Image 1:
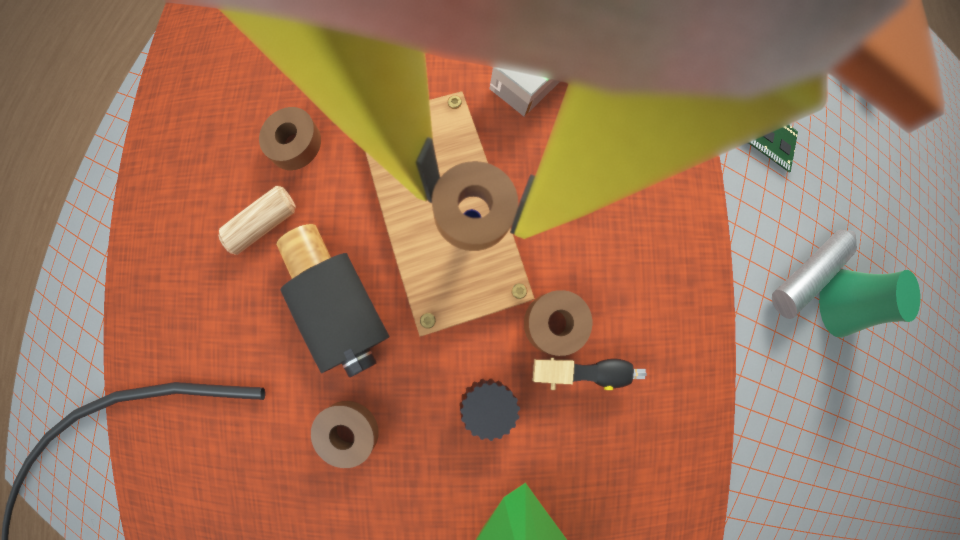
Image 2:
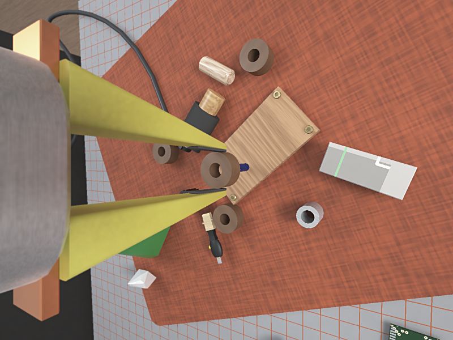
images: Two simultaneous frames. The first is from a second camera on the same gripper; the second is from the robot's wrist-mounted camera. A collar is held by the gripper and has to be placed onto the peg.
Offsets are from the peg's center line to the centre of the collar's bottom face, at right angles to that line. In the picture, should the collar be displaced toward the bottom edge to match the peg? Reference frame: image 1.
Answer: Yes
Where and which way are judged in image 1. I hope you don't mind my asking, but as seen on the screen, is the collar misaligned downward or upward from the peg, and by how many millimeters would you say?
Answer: Upward, 0.7 mm
